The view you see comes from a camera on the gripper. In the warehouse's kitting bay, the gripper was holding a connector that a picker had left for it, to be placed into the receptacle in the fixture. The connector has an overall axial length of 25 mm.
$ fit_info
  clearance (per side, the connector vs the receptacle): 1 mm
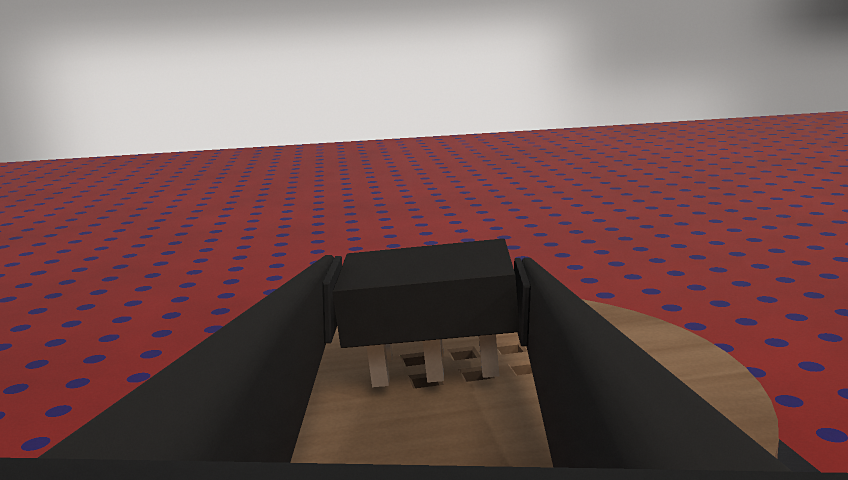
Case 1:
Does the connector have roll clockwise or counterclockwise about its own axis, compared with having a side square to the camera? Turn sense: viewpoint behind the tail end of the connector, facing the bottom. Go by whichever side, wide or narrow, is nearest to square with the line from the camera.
clockwise
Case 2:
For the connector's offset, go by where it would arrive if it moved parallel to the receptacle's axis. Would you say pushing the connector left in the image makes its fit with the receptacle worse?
Yes
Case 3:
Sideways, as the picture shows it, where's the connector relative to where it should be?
Too far left
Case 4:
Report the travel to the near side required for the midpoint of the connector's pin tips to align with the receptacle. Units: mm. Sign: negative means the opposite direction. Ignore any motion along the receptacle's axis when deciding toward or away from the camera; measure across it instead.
-10
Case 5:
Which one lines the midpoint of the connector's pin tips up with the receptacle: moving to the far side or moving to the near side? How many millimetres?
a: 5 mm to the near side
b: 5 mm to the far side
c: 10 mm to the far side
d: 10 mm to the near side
c
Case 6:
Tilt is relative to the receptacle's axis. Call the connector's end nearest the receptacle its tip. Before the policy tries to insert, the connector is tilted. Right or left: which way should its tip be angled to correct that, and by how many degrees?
Left, 4 degrees
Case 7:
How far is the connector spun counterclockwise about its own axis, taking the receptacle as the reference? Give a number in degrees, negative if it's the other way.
-12
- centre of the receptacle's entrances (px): (469, 363)
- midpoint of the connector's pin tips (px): (435, 365)
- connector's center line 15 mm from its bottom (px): (428, 303)
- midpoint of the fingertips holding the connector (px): (427, 284)
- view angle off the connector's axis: 64°
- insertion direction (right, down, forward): [0.04, 0.96, 0.27]
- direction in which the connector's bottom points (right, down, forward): [0.11, 0.95, 0.28]
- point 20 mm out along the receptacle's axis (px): (467, 283)
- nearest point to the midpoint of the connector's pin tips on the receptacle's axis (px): (469, 346)
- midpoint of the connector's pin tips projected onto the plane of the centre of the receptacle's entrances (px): (436, 383)
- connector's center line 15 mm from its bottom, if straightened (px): (433, 303)
